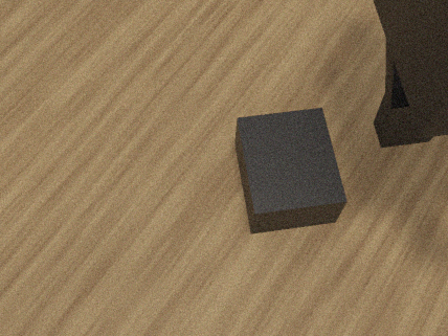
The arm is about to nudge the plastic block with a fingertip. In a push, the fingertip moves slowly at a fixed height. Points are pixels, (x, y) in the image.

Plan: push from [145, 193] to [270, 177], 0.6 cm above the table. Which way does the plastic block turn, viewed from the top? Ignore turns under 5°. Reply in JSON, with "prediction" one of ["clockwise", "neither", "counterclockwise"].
{"prediction": "neither"}
